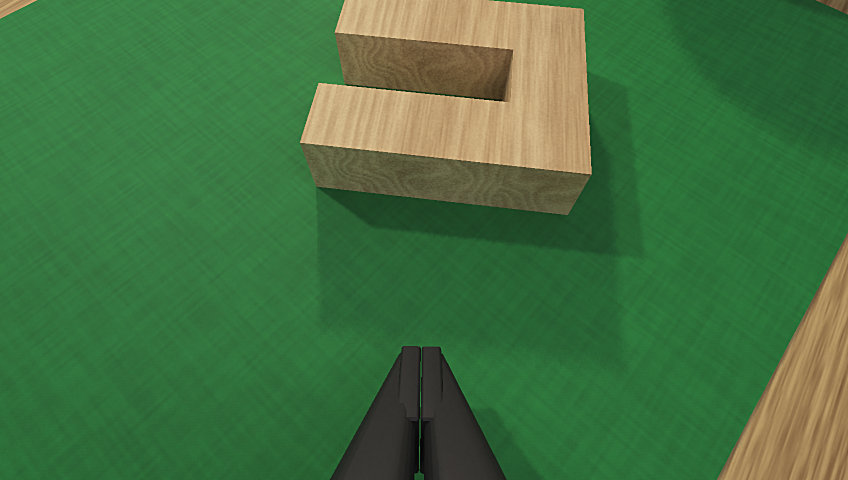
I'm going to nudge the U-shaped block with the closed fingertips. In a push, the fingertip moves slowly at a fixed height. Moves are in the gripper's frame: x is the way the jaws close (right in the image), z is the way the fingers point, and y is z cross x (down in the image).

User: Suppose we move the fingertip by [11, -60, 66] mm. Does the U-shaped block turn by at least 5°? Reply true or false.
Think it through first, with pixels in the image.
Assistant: The push goes from [420, 370] to [456, 111].
In the image, it goes mostly up.
The center of mass is at [463, 96].
The push's line passes through the center of mass.
Pushing up, through the center of mass, slides it with almost no turn.
Answer: false

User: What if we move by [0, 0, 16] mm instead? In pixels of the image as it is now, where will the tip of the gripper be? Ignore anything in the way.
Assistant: [421, 335]
